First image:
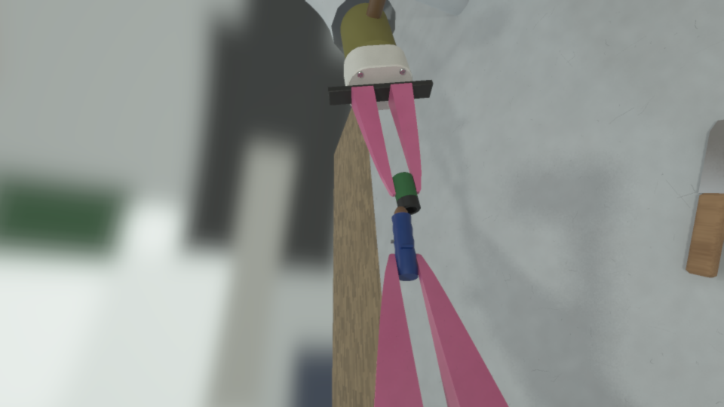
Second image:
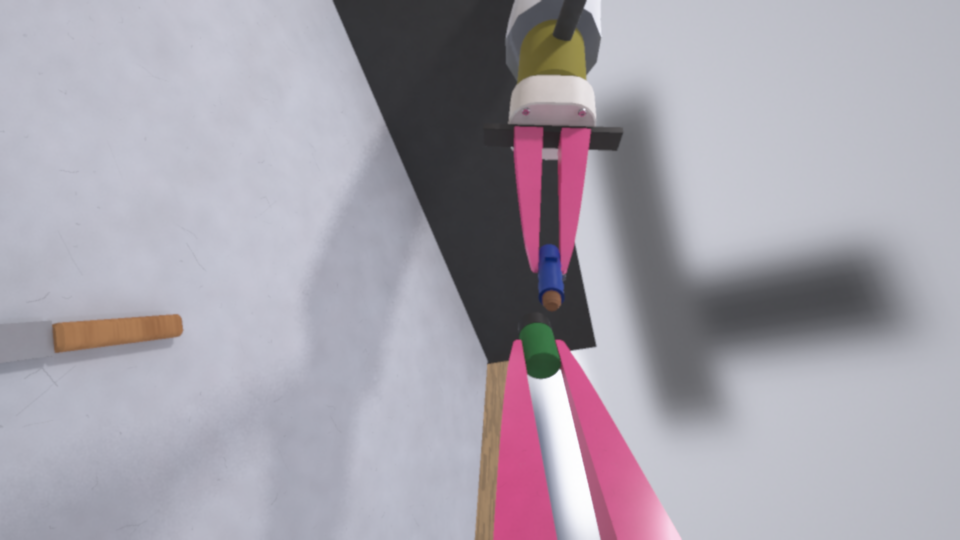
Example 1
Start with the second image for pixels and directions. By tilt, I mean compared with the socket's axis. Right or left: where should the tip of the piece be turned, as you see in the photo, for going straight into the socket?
right
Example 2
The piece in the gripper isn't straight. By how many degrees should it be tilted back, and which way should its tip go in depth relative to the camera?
2.8°, tip toward the camera
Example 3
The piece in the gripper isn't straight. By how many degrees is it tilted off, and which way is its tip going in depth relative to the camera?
2.8°, tip away from the camera
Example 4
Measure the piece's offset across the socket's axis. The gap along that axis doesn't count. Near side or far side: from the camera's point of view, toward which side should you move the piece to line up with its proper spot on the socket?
Far side
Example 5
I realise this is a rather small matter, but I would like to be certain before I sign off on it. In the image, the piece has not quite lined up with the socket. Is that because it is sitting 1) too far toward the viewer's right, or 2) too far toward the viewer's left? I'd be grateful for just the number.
1
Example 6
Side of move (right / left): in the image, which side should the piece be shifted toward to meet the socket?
Left
